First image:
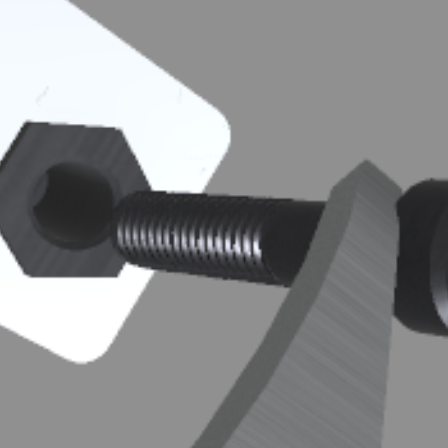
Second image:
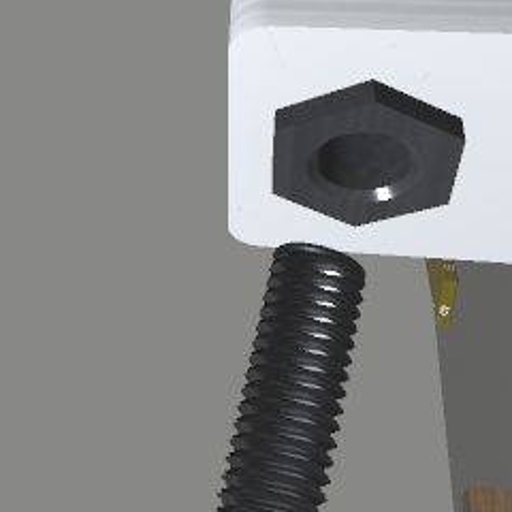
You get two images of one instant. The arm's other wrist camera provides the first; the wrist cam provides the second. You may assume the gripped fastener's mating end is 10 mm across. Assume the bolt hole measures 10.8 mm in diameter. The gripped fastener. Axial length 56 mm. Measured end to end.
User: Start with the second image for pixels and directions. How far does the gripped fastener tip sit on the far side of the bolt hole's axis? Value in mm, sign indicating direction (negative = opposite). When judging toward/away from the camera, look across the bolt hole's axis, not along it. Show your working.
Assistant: The second image: leading end at (319, 261), bolt hole at (363, 168)
The first image: leading end at (141, 229), bolt hole at (76, 202)
Let g be the gap along the axis, d the offset away from the second image's camera, and s the offset to the right in the second image
s ≈ -5.2 mm
In the second image it looks 9.5 mm out along the axis: 0.8 g + 0.6 d + 0.02 s = 9.5
In the first image it looks 0.2 mm across the axis (down is positive): -1.0 d - 0.08 s = 0.2
Solving: g = 11.8 mm, d = 0.2 mm
Final answer: 0.2
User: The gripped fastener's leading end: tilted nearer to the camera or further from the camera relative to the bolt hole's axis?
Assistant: Nearer
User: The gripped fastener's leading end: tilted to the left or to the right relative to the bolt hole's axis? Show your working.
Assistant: Leading end at (319, 261)
20 mm back along its center line: (279, 460)
If it were straight, that would be at (326, 457)
The difference has a component of 48.9 px to the left
At about 11.06 px/mm, that's 48.9 / 11.06 = 4.4 mm
Its rear end leans asin(4.4 / 20) = 13° that way, so its leading end points to the right
Final answer: Right
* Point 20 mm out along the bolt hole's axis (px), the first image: (125, 221)
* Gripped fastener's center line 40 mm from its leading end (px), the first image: (367, 250)
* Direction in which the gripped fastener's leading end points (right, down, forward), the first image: [-0.76, -0.14, 0.64]
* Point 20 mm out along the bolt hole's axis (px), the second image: (376, 334)
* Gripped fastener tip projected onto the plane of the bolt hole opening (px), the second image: (317, 170)
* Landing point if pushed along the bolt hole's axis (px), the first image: (111, 217)
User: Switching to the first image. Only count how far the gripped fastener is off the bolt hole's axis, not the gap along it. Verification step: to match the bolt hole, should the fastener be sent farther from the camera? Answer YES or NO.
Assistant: NO
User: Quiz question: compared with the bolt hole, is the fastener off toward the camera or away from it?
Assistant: Away from it
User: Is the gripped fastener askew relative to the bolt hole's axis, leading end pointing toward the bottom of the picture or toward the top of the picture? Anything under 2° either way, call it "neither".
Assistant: Down
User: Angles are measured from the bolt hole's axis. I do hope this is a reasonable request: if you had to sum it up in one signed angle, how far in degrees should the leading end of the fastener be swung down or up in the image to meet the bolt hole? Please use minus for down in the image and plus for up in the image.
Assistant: +9°
